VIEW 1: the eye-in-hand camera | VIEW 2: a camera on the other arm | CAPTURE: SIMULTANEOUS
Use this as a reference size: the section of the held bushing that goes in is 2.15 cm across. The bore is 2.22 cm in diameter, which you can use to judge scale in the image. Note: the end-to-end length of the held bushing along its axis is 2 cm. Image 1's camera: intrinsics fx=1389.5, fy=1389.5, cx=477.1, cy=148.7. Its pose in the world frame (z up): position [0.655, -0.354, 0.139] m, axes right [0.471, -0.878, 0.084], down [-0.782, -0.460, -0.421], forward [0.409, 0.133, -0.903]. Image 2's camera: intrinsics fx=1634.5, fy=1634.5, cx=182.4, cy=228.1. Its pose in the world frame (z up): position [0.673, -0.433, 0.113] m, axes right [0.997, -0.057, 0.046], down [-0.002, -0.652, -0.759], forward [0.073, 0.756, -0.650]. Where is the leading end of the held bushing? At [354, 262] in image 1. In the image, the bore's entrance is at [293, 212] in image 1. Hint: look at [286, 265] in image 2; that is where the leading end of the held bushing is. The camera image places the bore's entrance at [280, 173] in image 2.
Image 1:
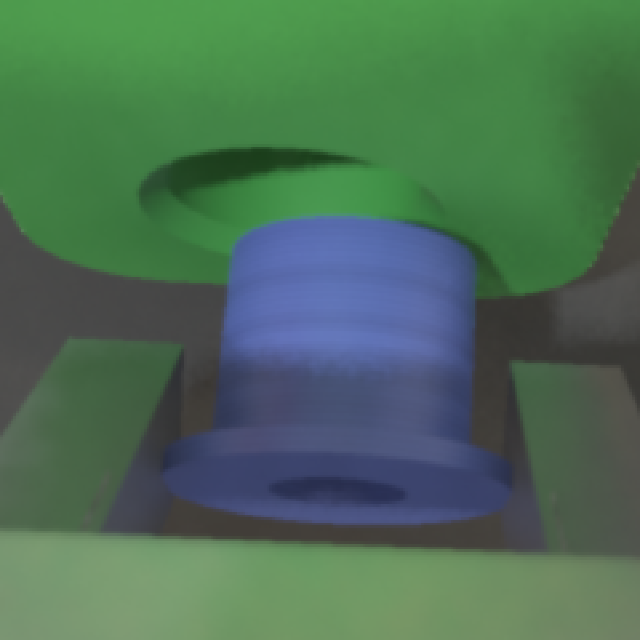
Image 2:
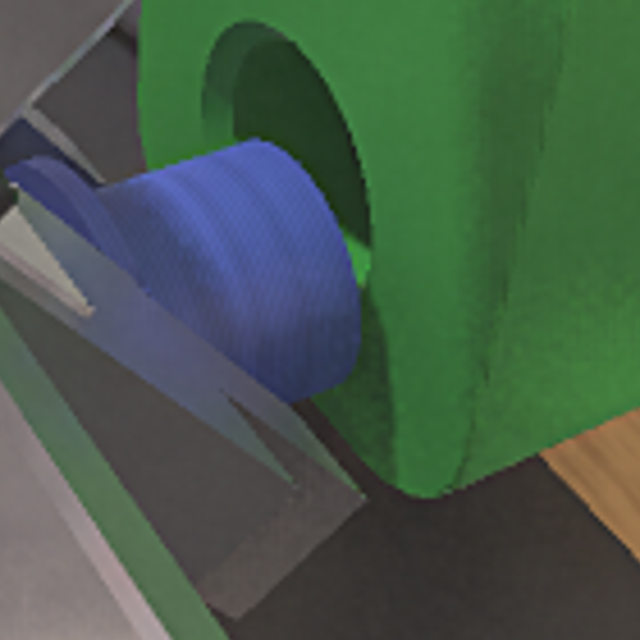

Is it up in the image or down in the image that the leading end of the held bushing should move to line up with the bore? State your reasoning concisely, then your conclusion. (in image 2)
Leading end at [286, 265], bore at [280, 173]
Gap along the axis ≈ 2.4 mm
Pushed straight in, it lands at [310, 256]
Its miss has a component of 88.3 px down in the image
Scale that way ≈ 11.96 px/mm
Offset = 88.3 / 11.96 = 7.4 mm
=> Up
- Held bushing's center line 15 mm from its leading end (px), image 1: [342, 430]
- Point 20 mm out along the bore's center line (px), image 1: [271, 443]
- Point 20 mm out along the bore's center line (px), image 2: [66, 244]
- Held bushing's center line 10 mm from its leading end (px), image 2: [181, 302]
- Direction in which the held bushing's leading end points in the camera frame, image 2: [0.87, -0.29, 0.40]
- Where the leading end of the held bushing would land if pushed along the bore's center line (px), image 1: [356, 236]
